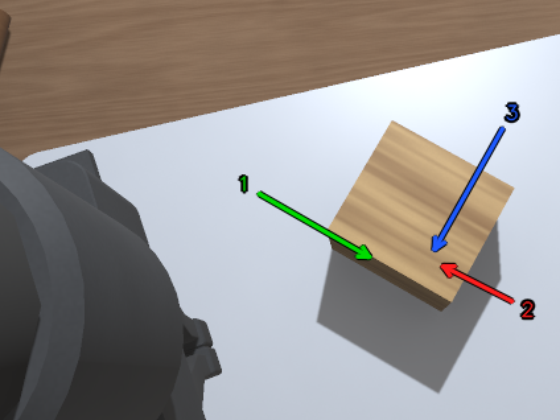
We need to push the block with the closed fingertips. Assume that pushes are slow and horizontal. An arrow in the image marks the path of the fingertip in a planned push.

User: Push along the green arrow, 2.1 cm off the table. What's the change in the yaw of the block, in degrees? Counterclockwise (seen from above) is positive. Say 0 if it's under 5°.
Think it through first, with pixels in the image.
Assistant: The push goes from [259, 194] to [369, 257].
In the image, it goes mostly right.
The center of mass is at [417, 220].
The push's line passes below the center of mass.
Pushing right, below the center of mass, turns it counterclockwise.
Answer: 35
